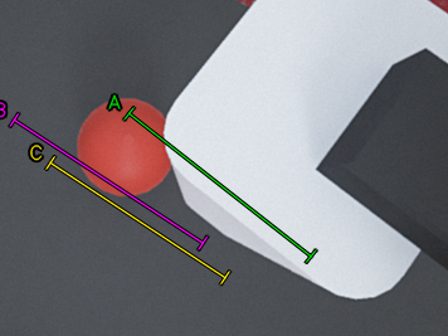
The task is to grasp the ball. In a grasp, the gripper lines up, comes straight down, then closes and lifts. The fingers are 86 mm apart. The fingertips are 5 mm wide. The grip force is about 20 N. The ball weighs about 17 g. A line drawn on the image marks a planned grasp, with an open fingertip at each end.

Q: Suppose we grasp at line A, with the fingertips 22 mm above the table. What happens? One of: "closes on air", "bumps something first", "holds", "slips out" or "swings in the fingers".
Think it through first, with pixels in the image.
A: Open fingertips: (129, 113) and (311, 256)
Way in: a finger hits the ball at (127, 109).
Answer: bumps something first
